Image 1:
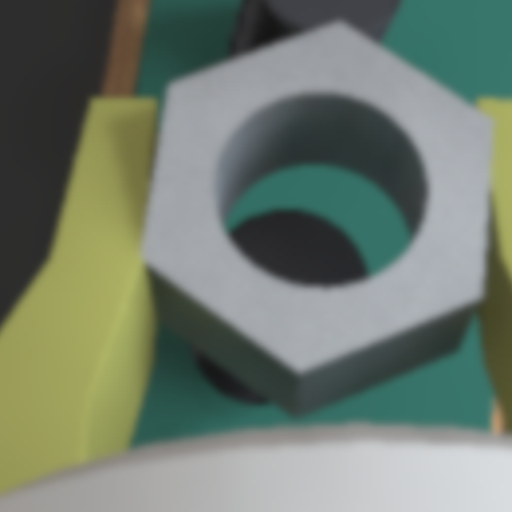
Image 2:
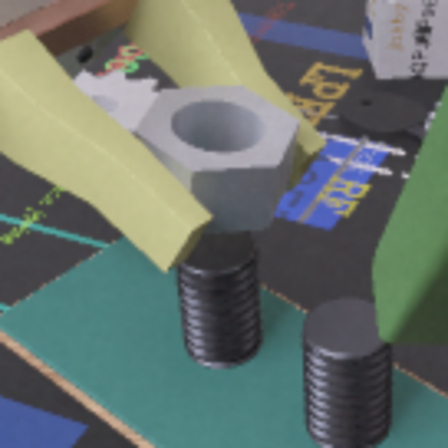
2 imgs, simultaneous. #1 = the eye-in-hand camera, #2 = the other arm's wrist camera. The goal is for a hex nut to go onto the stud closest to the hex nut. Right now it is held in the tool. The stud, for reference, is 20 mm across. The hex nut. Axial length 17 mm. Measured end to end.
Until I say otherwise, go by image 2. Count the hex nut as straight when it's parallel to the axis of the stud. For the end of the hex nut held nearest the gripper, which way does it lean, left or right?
right
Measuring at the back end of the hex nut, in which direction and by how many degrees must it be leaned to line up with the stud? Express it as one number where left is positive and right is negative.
+10.3°
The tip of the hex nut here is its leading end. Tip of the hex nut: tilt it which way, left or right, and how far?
10.3° to the right
